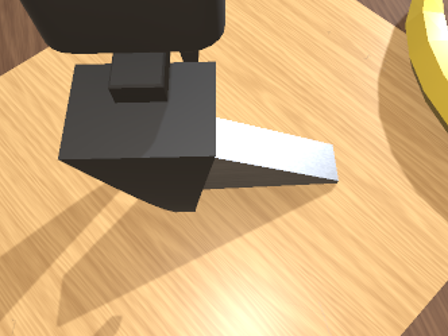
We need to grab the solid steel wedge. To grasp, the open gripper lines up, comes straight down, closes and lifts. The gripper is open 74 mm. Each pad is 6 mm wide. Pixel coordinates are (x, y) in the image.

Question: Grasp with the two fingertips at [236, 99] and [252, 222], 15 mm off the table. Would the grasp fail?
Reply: No.
